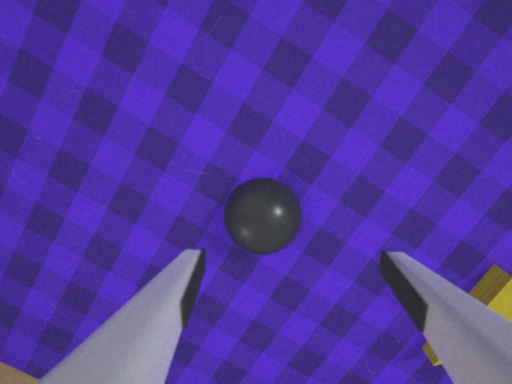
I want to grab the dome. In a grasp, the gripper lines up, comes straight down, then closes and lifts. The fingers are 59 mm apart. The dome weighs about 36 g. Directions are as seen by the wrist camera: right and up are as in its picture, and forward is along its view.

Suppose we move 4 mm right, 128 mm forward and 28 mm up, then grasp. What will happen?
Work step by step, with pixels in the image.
Open fingertips: (238, 185) and (319, 185)
Their height above the table: 11 mm
Way in: clear.
The fingers overlap it by 8 mm from their tips.
They only catch its edge, so the first finger pushes it aside.
Answer: A finger catches its edge, and pushes it aside.
